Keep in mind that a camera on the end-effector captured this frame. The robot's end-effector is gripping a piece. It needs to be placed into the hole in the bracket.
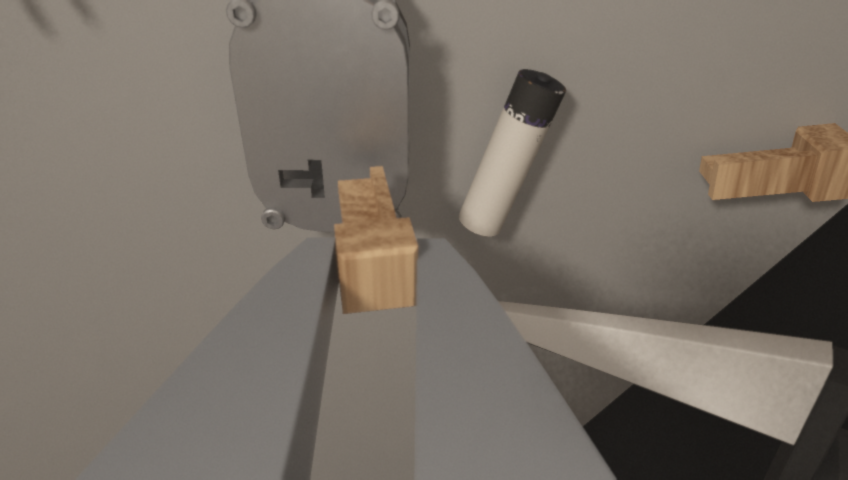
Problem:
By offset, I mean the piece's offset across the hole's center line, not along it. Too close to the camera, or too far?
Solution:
Too close.
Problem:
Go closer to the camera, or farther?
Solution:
Farther.
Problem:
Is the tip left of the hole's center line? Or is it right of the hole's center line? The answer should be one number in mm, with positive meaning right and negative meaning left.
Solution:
+16.1
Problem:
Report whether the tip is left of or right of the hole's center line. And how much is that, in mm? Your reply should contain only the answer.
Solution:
16.1 mm right
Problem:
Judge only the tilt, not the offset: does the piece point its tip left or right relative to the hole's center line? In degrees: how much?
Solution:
10° left
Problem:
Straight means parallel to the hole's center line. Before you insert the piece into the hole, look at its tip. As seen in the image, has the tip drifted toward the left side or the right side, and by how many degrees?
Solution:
The left side, 10 degrees
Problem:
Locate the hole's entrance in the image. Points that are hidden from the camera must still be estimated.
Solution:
(301, 179)
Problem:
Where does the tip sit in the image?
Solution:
(360, 187)
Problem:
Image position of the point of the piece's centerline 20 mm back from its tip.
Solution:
(369, 229)
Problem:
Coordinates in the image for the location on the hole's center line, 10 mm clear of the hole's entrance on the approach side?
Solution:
(295, 197)
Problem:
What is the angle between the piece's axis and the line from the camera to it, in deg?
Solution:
31
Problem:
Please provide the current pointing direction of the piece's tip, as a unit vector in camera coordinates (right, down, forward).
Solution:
[-0.18, -0.57, 0.80]
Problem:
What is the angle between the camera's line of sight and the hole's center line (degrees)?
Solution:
31
